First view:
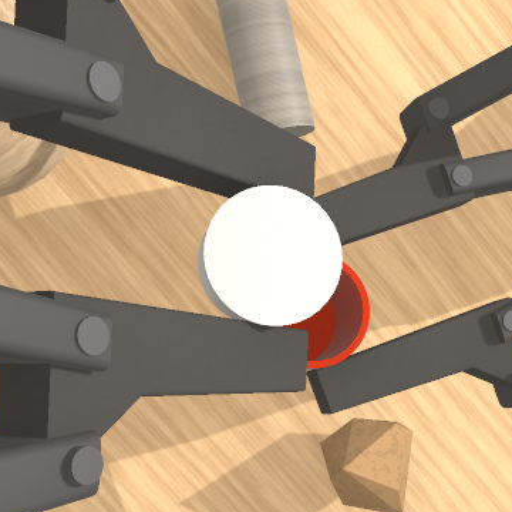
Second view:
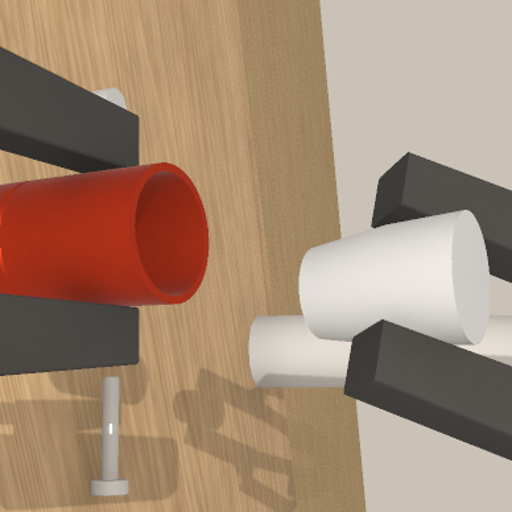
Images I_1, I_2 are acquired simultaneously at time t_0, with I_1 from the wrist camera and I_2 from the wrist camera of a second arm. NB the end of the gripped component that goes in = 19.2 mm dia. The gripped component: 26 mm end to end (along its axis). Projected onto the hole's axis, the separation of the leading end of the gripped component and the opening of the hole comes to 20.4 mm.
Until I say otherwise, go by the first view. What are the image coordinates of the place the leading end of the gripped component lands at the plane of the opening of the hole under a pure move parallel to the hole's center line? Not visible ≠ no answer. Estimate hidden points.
[232, 286]
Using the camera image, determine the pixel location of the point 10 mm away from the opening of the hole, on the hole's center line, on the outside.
[324, 305]
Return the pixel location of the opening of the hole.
[313, 310]
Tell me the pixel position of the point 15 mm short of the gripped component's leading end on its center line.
[261, 263]
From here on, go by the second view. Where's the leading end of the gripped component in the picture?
[319, 293]
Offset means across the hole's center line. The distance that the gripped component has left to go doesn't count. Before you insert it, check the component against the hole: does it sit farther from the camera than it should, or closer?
Farther
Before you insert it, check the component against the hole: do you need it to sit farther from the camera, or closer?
Closer
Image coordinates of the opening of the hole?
[172, 234]
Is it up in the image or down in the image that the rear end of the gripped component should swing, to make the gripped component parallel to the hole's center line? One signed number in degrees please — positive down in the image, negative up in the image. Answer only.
3.0
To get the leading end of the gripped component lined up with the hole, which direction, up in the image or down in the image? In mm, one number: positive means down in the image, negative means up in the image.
-11
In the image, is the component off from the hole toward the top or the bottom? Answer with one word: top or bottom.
bottom
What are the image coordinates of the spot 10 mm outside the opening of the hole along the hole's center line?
[224, 229]
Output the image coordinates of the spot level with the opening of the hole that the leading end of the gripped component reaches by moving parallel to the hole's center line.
[214, 298]
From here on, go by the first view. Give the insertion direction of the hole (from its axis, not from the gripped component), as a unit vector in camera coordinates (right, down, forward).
[-0.30, 0.01, 0.95]
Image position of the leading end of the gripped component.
[245, 272]
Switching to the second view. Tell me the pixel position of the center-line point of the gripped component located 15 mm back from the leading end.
[405, 284]
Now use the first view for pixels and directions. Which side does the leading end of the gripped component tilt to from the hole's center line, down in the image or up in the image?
Up
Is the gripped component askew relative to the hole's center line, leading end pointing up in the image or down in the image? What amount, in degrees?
2.1° up
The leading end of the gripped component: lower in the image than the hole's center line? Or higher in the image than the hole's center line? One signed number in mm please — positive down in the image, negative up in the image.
-4
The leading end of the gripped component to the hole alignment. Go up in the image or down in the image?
Down
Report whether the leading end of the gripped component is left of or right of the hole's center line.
Left
